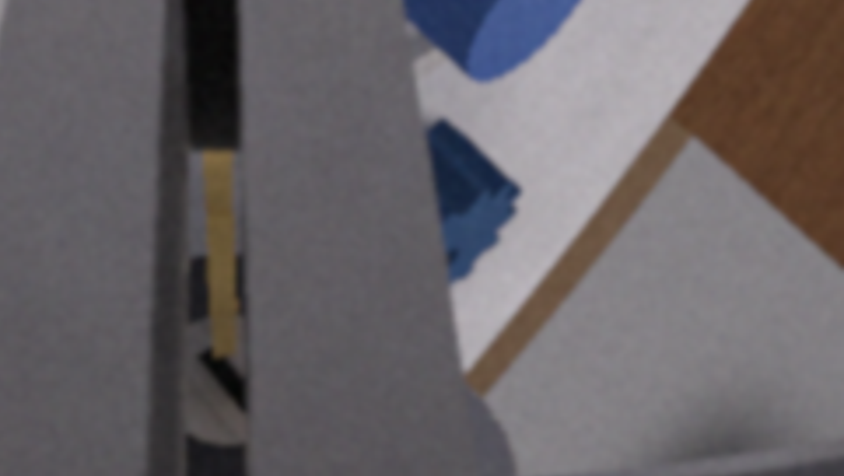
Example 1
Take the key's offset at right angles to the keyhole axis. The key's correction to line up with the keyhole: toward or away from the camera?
Toward
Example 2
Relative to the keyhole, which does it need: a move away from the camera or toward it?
toward
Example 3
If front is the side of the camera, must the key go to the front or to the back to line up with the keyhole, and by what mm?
To the front, 0.7 mm.
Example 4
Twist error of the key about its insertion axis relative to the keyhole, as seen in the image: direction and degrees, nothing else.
clockwise 36.1°
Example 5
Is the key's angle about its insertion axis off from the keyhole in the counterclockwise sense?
No.
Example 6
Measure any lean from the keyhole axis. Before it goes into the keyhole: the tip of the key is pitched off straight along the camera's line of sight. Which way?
Toward the lens
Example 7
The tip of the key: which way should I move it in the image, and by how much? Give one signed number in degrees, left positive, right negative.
1.8°
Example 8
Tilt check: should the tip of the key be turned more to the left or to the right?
left
